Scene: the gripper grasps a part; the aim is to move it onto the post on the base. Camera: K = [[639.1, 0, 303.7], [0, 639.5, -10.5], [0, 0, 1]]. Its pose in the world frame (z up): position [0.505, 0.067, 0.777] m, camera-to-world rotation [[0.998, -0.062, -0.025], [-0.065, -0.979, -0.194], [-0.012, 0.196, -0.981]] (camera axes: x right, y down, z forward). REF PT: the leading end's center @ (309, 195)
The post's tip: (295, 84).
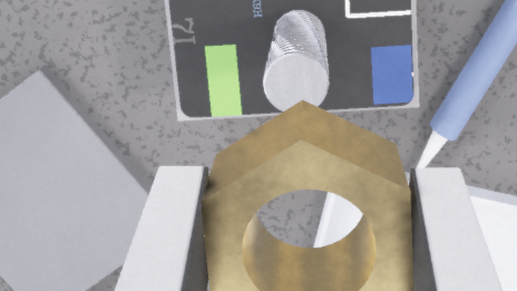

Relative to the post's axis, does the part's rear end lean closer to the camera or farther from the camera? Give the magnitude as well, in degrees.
0 degrees

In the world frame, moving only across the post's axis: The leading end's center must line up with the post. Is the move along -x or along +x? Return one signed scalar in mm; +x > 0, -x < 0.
-4.6

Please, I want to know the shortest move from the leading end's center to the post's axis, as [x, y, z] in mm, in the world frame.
[-4.6, -4.9, 0.0]

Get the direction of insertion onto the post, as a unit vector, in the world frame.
[0.00, 0.00, -1.00]

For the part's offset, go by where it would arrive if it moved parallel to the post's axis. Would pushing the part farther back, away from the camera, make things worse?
No

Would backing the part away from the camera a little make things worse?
No

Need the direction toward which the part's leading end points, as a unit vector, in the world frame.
[0.00, -0.01, -1.00]
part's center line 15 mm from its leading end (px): (309, 243)
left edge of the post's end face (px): (265, 83)
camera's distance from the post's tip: 19.1 cm
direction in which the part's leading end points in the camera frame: [0.01, -0.19, 0.98]
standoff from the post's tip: 73.5 mm
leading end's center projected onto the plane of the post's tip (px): (310, 67)
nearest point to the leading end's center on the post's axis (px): (285, 221)
